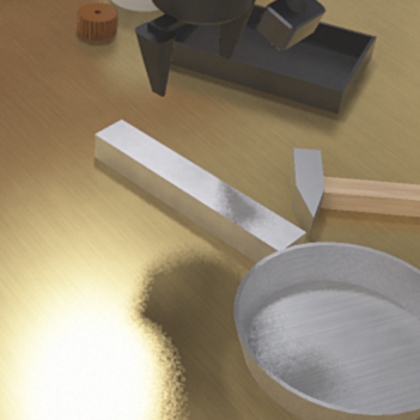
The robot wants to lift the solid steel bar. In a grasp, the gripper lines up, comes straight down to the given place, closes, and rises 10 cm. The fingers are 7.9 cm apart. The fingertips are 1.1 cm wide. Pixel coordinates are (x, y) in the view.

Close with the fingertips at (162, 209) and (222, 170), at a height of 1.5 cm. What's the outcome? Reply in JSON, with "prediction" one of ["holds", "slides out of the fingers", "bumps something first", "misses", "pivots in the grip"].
{"prediction": "holds"}
